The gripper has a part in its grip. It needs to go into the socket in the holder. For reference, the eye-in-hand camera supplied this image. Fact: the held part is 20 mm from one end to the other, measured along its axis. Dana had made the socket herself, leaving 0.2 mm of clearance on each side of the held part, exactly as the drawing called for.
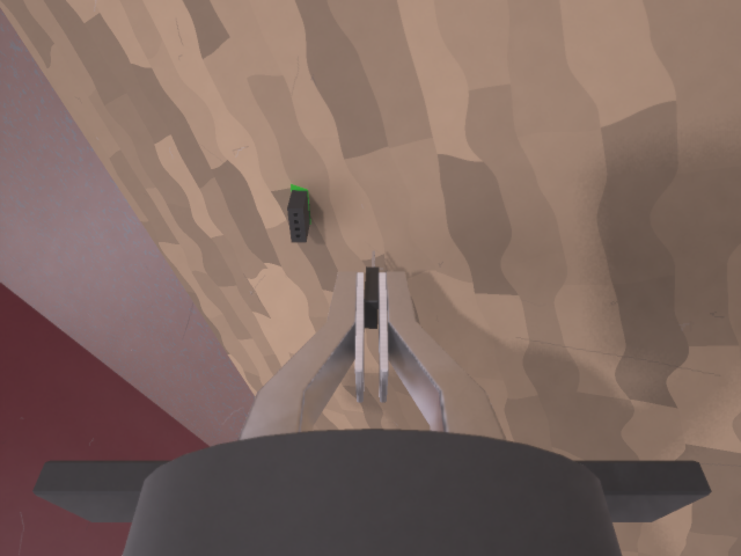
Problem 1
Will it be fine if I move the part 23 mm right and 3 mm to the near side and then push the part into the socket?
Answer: Not yet. That move goes the wrong way. Tilt the part's rear end 4 degrees to the near side, pivoting on its tip. Shift the part 23 mm left and 3 mm to the near side. Then push it straight in.
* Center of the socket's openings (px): (297, 226)
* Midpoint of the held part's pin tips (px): (373, 261)
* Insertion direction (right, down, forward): [0.01, -0.67, 0.74]
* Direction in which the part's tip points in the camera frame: [0.04, -0.71, 0.70]
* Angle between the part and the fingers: 6 degrees
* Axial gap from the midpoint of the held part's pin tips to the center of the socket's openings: 8 mm
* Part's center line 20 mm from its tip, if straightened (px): (372, 312)
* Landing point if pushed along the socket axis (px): (373, 243)
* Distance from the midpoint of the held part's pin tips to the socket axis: 23 mm
